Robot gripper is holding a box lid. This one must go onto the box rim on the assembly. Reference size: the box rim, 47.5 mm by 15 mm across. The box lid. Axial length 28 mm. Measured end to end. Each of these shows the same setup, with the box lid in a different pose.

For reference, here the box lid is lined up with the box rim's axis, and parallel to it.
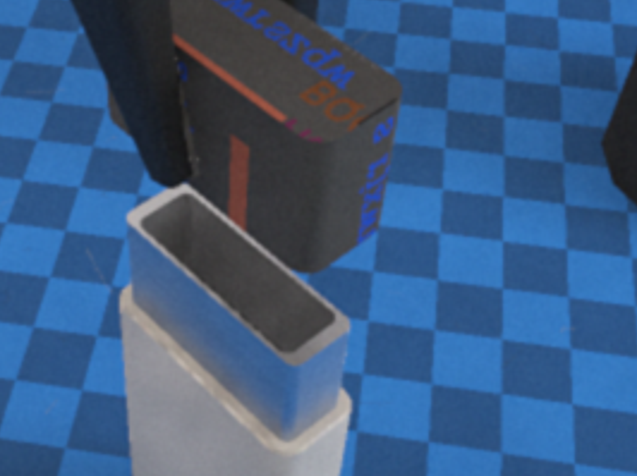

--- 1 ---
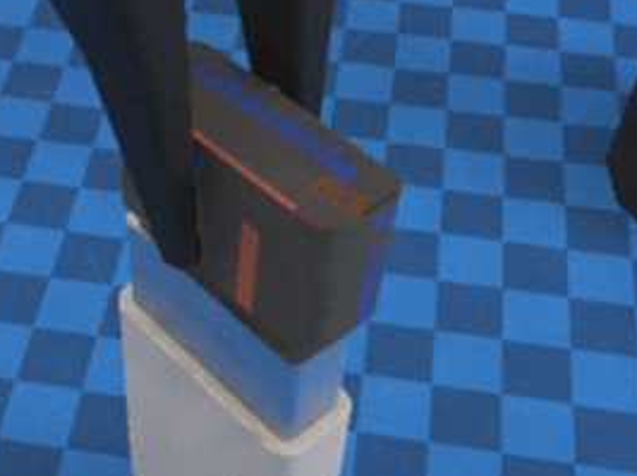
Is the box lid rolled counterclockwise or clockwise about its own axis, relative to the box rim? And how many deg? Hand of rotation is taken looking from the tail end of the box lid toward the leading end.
0°

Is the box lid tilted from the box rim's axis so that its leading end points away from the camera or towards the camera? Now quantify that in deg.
5° towards

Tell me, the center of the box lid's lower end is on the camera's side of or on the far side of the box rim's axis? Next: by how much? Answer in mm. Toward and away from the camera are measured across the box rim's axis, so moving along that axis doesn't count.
2 mm to the camera's side

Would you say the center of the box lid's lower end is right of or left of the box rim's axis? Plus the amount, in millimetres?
2 mm right

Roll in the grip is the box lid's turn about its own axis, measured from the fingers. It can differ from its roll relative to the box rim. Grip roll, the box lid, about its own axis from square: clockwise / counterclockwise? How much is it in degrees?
0°
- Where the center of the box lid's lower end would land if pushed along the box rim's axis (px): (242, 276)
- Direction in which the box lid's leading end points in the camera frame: [-0.03, 0.72, 0.70]

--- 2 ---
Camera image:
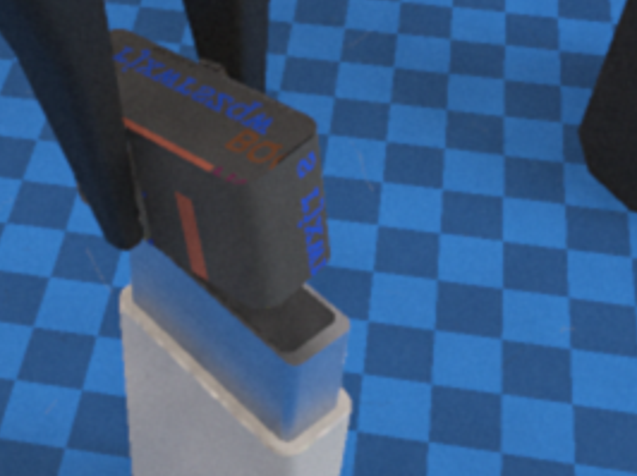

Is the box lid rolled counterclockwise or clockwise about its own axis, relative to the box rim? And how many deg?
4° counterclockwise

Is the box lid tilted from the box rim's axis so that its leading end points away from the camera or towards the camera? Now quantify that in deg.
5° towards

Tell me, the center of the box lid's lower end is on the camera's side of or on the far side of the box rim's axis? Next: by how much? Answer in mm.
4 mm to the far side

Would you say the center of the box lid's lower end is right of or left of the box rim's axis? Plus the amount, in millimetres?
7 mm left

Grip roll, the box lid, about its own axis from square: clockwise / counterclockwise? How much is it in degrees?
3° counterclockwise
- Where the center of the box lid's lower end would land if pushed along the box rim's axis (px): (198, 251)
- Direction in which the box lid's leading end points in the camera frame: [0.17, 0.71, 0.68]

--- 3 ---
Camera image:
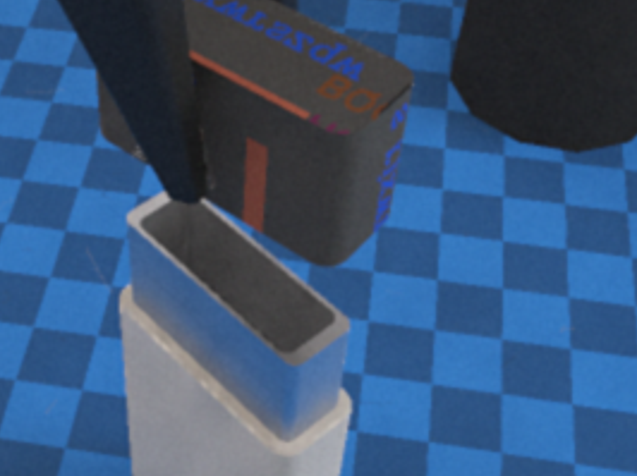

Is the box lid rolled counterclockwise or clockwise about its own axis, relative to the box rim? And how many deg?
9° counterclockwise

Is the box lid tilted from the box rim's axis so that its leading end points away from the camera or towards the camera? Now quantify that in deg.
1° towards

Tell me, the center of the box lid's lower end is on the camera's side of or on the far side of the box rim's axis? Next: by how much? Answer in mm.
0 mm

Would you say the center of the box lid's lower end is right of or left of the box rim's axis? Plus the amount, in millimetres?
0 mm

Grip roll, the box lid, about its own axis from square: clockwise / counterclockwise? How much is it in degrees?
7° clockwise
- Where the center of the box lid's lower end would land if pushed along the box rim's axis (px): (235, 267)
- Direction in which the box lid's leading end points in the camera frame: [0.01, 0.67, 0.74]

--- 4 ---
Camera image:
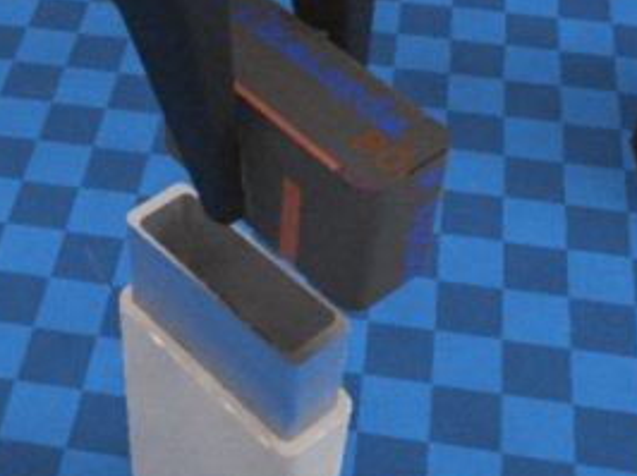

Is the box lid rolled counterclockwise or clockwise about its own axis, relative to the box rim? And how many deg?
3° clockwise

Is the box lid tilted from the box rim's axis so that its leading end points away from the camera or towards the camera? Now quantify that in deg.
1° away

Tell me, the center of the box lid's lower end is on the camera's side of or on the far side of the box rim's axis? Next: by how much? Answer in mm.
1 mm to the far side

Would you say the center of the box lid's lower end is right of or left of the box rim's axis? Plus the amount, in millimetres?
9 mm right

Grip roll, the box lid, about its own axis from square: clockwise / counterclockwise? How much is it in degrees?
3° clockwise
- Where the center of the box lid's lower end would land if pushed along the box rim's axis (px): (283, 268)
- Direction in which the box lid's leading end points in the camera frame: [0.02, 0.65, 0.76]
